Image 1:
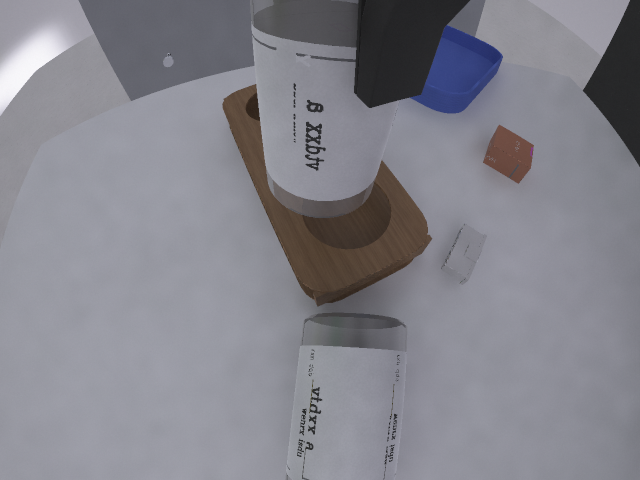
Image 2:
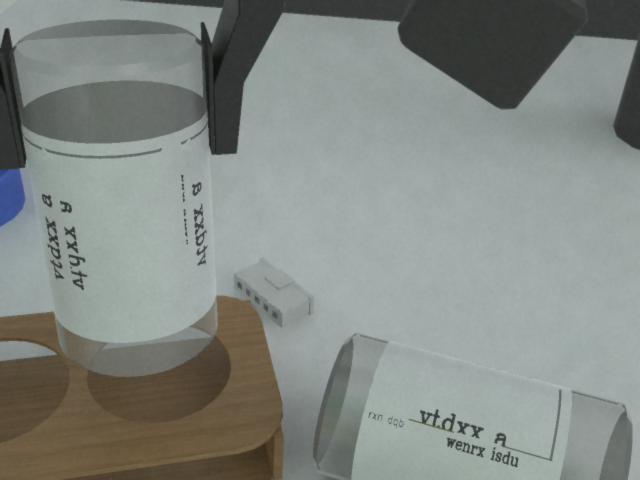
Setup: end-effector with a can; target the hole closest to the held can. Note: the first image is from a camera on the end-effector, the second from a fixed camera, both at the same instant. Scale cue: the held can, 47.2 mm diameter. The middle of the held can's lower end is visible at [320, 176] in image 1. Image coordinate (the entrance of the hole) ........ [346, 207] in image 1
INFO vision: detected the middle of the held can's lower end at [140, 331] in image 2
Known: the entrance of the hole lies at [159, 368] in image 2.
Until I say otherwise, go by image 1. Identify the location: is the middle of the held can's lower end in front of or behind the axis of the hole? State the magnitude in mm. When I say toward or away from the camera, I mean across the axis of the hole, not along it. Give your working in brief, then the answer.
Image 1: bottom at [320, 176], hole at [346, 207]
Image 2: bottom at [140, 331], hole at [159, 368]
Let g be the gap along the axis, d the offset away from image 1's camera, and s the offset to the right in image 1
s ≈ -13.0 mm
In image 1 it looks 13.1 mm out along the axis: 0.53 g + 0.84 d + 0.07 s = 13.1
In image 2 it looks -4.8 mm across the axis (right is positive): -0.88 d + 0.47 s = -4.8
Solving: g = 28.8 mm, d = -1.5 mm
=> In front, 1.5 mm
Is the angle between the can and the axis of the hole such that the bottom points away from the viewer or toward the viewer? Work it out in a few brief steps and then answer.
Bottom at [320, 176]
50 mm back along its center line: [329, 77]
If it were straight, that would be at [314, 81]
The difference has a component of 4.5 px away from the viewer
At about 1.59 px/mm, that's 4.5 / 1.59 = 2.8 mm
Its rear end leans asin(2.8 / 50) = 3° that way, so its bottom points toward the viewer
=> Toward
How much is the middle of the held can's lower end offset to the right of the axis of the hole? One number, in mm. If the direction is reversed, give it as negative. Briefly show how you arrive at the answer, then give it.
Bottom at [320, 176], hole at [346, 207]
Gap along the axis ≈ 28.6 mm
Pushed straight in, it lands at [322, 209]
Its miss has a component of 24.4 px to the left
Scale that way ≈ 1.88 px/mm
Offset = 24.4 / 1.88 = 13.0 mm
=> -13.0
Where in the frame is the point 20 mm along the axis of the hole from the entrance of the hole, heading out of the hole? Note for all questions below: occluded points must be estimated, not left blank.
[348, 185]
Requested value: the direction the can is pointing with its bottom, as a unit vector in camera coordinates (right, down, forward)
[-0.06, 0.49, 0.87]
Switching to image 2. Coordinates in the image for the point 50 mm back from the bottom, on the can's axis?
[124, 182]
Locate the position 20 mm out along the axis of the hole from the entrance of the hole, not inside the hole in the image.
[155, 324]
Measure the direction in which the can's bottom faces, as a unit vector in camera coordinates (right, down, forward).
[-0.02, 0.87, 0.49]
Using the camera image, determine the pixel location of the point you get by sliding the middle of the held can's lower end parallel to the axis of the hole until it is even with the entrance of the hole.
[147, 396]
